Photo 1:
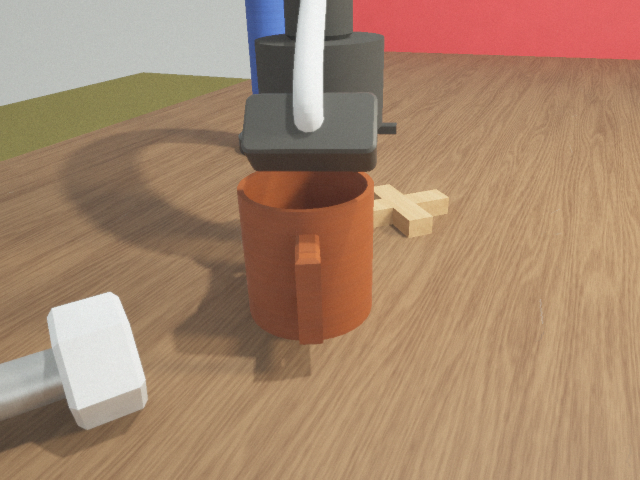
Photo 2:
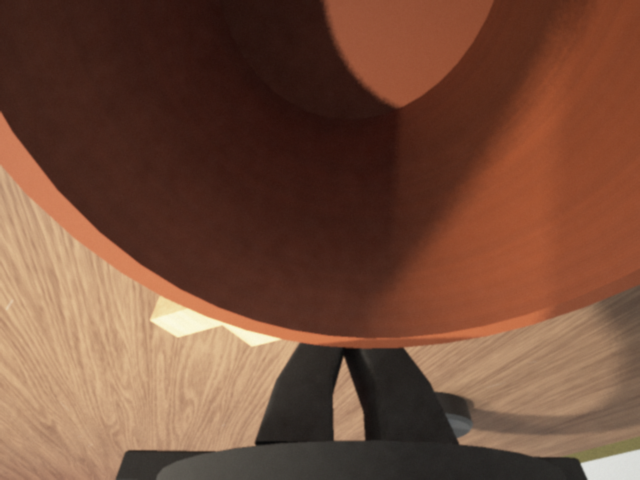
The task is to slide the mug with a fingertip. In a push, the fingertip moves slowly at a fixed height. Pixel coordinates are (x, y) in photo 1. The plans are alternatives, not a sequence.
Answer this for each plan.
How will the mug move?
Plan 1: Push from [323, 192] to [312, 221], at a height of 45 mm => It slides along with almost no turn.
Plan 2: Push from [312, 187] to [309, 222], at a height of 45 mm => It slides along with almost no turn.
